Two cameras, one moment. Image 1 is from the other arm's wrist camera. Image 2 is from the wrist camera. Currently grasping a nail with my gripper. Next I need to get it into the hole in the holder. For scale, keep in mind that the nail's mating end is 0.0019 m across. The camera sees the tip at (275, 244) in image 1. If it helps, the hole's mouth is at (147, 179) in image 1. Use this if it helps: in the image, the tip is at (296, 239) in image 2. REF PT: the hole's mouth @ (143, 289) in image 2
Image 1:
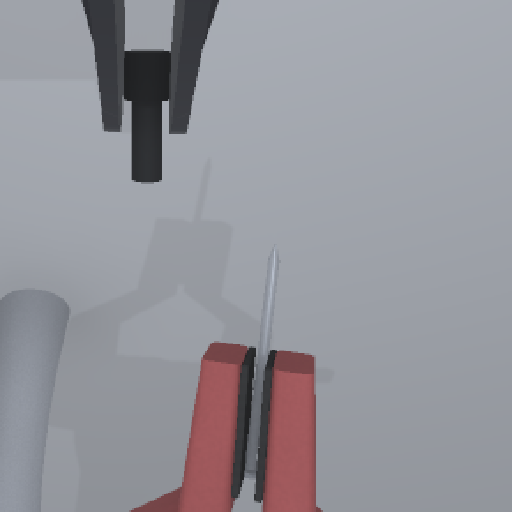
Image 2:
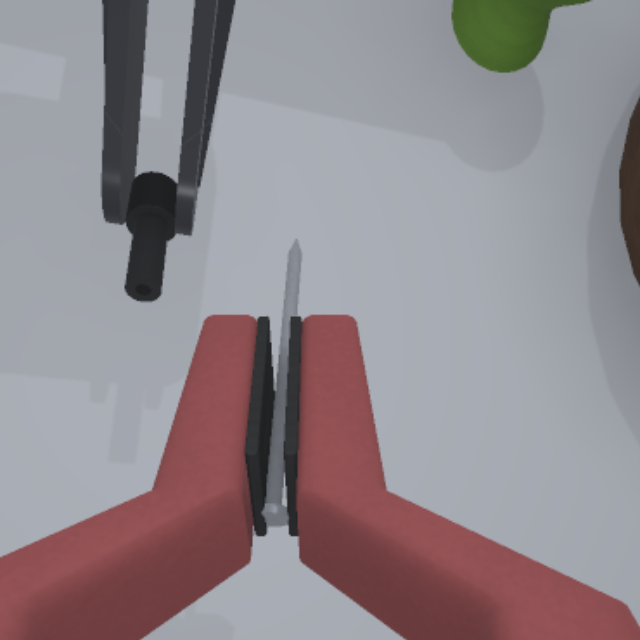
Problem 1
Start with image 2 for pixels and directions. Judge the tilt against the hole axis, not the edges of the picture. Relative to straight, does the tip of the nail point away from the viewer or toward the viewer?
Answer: toward
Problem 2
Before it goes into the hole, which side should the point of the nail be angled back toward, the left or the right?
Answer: It should be angled back toward the left.
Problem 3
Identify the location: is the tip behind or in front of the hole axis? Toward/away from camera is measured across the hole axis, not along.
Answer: In front
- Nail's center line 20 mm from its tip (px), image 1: (262, 356)
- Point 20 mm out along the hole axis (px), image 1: (147, 281)
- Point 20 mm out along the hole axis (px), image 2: (129, 391)
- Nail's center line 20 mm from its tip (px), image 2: (286, 356)
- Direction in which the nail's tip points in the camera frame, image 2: [0.04, -0.86, 0.51]
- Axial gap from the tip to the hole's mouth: 6.3 mm
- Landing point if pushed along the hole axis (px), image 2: (295, 208)
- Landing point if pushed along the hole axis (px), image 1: (276, 206)
